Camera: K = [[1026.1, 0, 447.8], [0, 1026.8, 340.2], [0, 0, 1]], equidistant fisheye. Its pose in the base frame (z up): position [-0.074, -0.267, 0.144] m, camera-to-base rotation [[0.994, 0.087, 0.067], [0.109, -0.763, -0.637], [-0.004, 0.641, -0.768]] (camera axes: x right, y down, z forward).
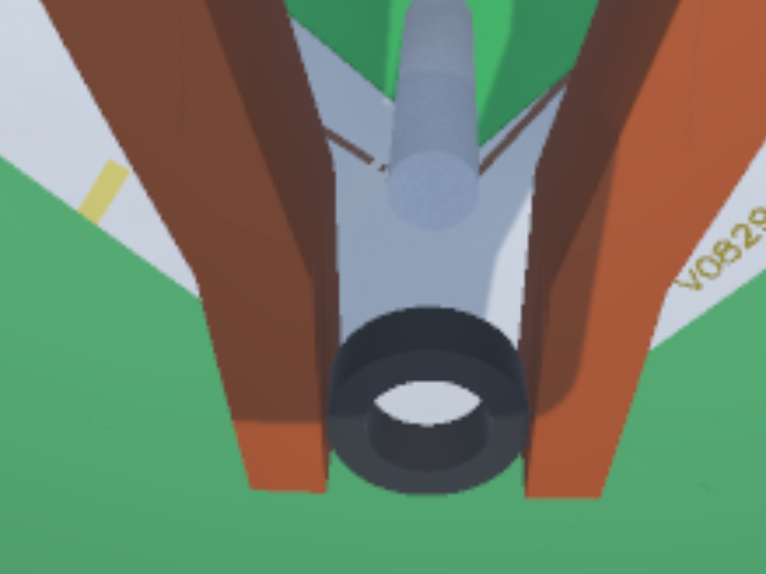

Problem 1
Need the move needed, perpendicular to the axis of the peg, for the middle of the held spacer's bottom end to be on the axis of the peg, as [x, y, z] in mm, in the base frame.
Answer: [-0.1, 1.8, 0.0]

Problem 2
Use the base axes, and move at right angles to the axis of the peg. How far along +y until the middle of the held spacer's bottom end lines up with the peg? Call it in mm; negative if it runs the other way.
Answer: 1.8

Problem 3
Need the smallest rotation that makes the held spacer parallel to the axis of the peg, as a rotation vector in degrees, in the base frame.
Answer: [0, -2, 0]

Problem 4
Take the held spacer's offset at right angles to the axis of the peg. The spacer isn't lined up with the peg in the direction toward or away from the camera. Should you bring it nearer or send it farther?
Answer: Nearer

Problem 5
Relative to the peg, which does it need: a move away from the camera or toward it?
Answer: toward

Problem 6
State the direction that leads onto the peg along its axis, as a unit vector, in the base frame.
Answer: [0.00, 0.00, -1.00]
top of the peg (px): [433, 191]
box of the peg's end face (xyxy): [386, 151, 479, 230]
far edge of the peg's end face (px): [432, 230]
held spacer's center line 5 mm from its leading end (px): [428, 420]
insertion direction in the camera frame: [0.00, -0.64, 0.77]
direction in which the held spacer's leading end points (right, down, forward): [-0.02, -0.64, 0.77]
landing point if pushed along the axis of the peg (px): [432, 205]
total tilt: 2 degrees
